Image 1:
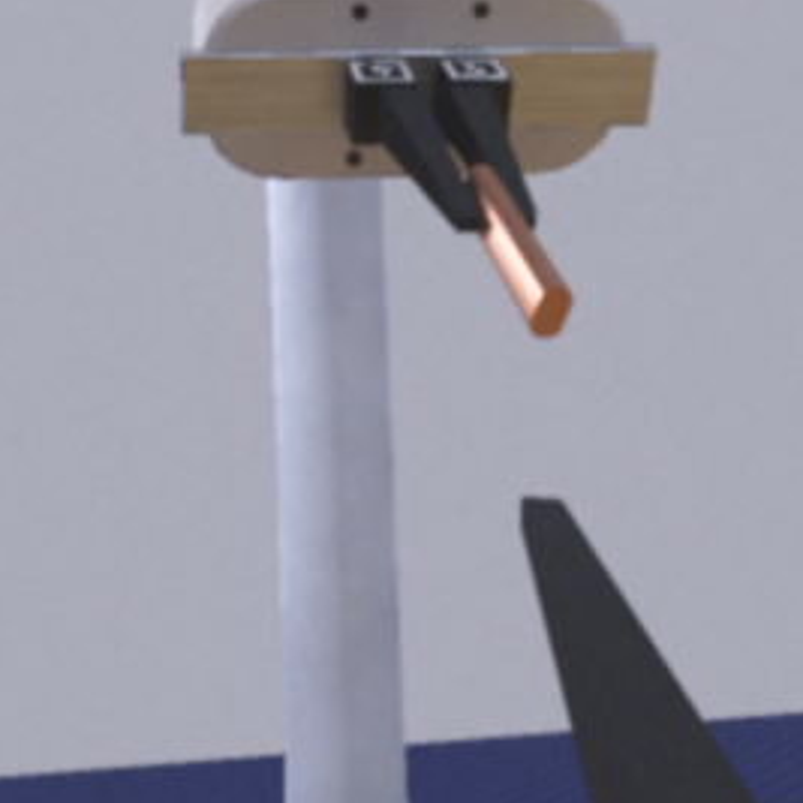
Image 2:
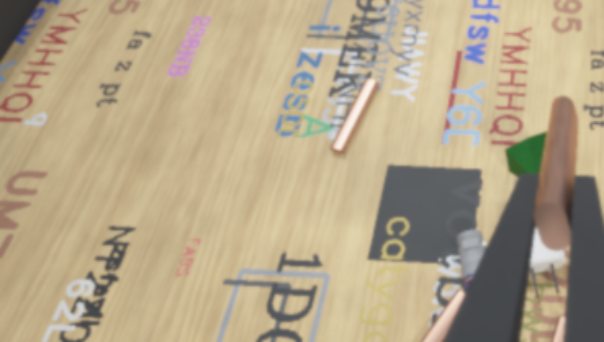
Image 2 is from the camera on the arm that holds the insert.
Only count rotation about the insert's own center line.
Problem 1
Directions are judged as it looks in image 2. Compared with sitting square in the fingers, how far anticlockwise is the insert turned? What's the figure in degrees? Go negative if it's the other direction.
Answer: +16
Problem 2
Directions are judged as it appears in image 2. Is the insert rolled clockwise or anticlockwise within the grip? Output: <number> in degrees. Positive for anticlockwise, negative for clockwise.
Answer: +16
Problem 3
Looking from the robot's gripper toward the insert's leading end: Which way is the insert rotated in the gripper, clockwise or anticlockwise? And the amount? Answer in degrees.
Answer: anticlockwise, 16°
